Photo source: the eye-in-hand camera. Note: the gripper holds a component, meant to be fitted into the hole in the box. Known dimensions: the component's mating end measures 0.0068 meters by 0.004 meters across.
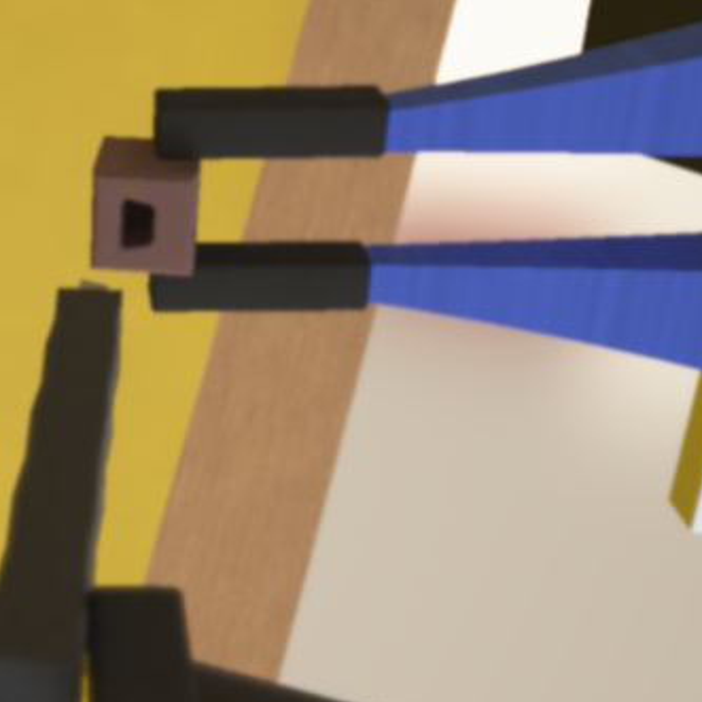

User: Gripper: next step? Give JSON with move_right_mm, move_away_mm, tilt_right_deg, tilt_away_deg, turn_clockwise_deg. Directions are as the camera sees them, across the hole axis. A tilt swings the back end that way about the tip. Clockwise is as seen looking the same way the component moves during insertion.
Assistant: {"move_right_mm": 3.2, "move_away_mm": -2.4, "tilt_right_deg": -3, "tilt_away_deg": 0, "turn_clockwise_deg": 0}

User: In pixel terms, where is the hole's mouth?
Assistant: (137, 224)

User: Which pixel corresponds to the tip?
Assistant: (93, 302)

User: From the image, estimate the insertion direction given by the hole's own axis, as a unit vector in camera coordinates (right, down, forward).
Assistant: [0.17, -0.48, 0.86]

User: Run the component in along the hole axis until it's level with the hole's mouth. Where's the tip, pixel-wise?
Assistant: (112, 234)
